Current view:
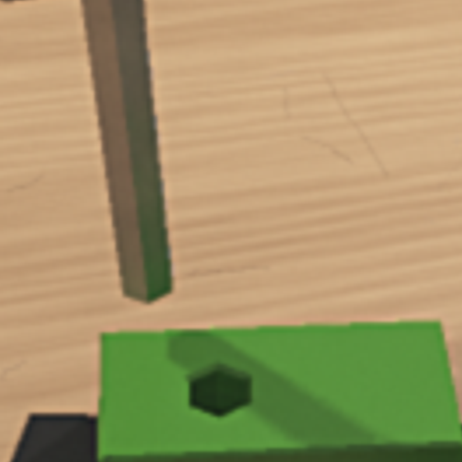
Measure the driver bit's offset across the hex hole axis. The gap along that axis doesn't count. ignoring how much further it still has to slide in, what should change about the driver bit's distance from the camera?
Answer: make it closer
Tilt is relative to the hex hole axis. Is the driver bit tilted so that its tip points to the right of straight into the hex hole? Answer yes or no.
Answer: yes
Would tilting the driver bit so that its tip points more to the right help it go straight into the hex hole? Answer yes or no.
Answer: no
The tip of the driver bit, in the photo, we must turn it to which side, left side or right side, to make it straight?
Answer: left
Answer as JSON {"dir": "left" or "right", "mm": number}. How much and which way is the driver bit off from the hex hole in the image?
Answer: {"dir": "left", "mm": 5.3}
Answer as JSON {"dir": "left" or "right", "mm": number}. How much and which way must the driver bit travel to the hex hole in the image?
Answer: {"dir": "right", "mm": 5.3}
